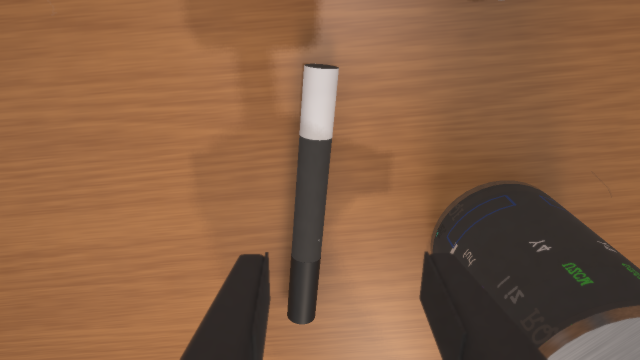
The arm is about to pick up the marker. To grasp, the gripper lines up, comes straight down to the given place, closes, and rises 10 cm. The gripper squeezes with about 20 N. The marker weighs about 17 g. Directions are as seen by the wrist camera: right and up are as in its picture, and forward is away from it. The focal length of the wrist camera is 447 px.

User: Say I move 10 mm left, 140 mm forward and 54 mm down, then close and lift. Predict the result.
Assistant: It's held firmly, and lifts cleanly.

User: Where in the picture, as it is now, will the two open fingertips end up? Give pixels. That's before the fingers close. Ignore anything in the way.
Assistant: [280, 317] and [349, 317]

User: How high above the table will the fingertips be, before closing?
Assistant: 8 mm

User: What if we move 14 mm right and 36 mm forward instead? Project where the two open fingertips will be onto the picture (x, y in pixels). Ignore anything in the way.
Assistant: [323, 253] and [439, 252]

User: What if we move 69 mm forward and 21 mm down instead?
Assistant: [288, 291] and [384, 290]

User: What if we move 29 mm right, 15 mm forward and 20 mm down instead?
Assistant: [373, 333] and [507, 331]

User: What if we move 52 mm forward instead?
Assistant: [285, 246] and [390, 246]
